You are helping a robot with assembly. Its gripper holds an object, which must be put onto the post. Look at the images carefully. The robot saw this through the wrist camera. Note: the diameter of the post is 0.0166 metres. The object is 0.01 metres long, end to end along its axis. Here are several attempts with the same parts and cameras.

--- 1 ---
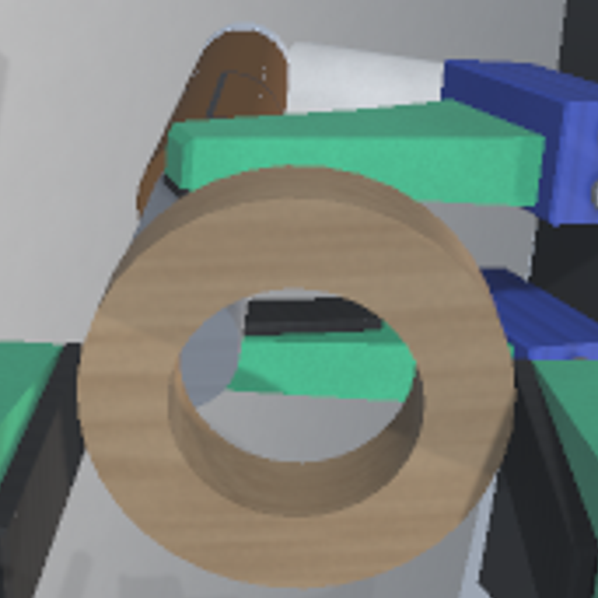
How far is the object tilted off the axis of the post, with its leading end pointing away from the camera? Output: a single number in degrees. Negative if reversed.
0

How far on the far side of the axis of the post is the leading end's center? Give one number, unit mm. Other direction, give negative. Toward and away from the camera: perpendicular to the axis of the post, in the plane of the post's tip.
-12.3

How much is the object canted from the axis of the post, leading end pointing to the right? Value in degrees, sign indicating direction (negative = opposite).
0

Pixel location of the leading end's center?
(297,359)

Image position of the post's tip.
(166,346)

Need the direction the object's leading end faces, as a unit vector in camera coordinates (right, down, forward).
[0.02, -0.23, 0.97]

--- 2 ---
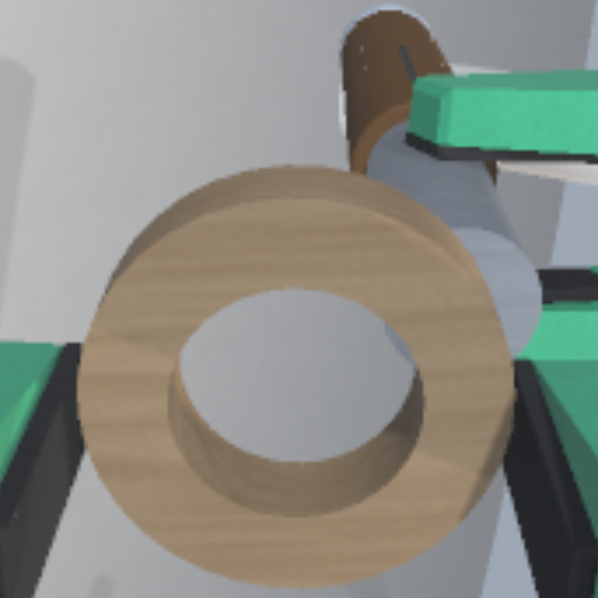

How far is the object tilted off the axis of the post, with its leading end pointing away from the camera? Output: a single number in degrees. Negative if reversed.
-1

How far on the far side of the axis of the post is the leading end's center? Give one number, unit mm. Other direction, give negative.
-2.7

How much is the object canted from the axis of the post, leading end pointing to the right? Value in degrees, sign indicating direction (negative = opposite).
0

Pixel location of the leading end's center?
(297,359)

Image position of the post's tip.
(462,305)

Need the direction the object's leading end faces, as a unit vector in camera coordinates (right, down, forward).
[0.02, -0.23, 0.97]

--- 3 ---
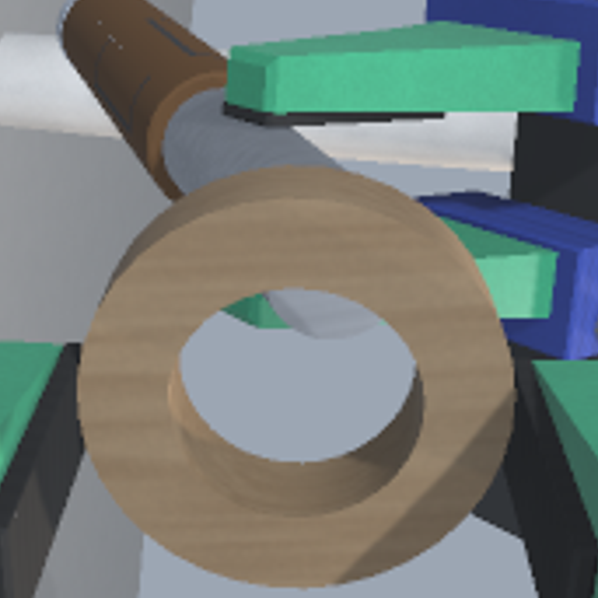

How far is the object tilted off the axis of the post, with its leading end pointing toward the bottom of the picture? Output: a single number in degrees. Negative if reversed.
0

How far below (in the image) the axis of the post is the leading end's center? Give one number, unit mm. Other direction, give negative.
2.1

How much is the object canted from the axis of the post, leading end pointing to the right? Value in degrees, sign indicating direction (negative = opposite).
18

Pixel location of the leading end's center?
(297,359)

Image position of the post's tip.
(340,266)

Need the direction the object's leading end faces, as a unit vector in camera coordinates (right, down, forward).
[0.02, -0.23, 0.97]

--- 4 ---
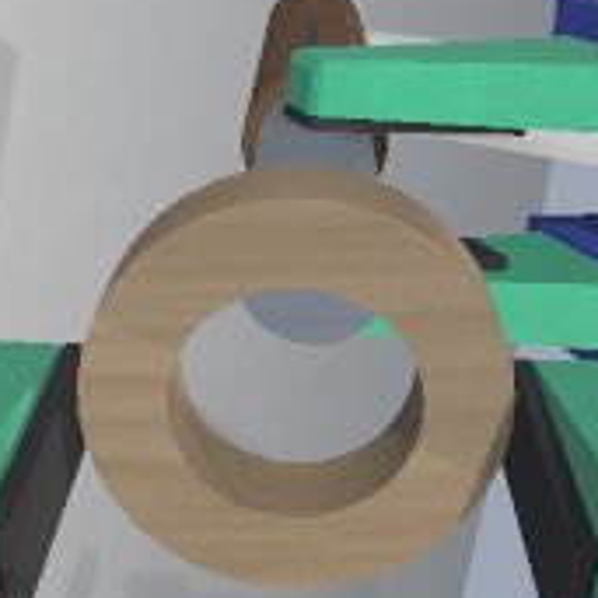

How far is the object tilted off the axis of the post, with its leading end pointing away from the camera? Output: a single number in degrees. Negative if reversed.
0

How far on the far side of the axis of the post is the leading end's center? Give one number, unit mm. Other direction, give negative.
1.3

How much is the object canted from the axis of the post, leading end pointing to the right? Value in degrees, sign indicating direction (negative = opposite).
0

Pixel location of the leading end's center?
(297,359)

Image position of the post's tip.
(314,272)

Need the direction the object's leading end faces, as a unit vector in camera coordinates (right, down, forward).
[0.03, -0.22, 0.97]

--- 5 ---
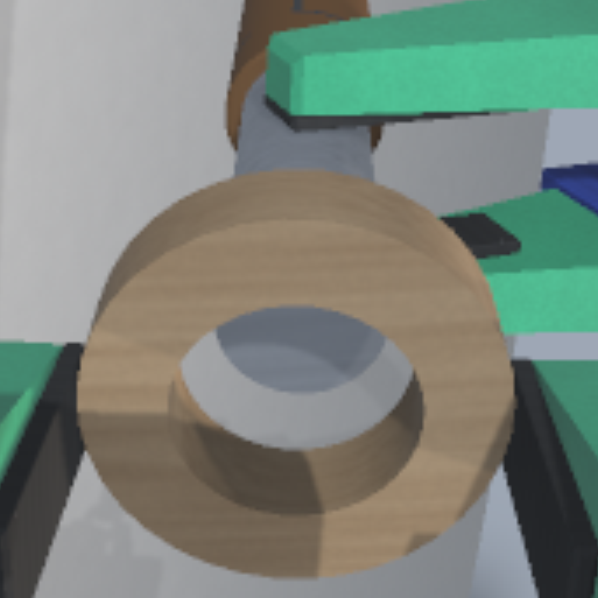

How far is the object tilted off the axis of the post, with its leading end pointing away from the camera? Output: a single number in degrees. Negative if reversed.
0

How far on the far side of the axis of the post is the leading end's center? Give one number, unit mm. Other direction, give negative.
0.0

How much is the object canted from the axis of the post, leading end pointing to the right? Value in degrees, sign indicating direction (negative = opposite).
0

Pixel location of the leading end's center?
(296,353)

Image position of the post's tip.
(301,320)

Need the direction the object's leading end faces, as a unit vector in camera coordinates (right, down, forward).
[0.02, -0.36, 0.93]

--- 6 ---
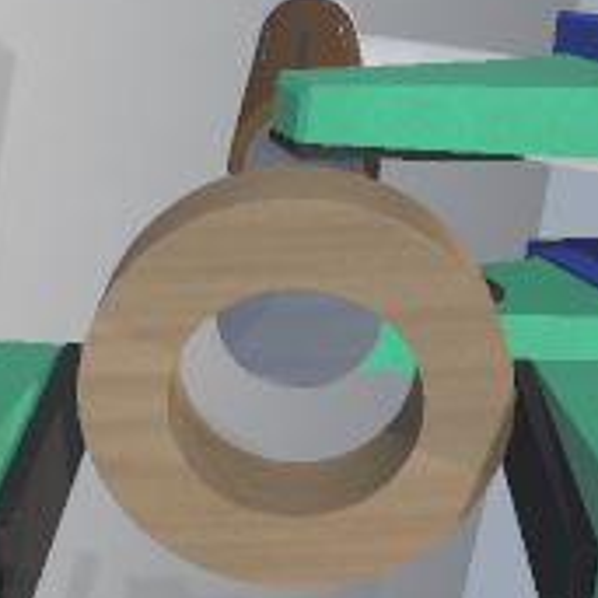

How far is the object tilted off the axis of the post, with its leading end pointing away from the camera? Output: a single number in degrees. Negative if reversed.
0

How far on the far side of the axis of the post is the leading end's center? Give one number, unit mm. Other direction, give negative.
0.0

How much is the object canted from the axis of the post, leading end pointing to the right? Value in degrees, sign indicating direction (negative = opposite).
0

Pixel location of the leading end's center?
(297,359)

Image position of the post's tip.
(299,313)

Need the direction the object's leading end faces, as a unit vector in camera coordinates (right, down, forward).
[0.02, -0.23, 0.97]
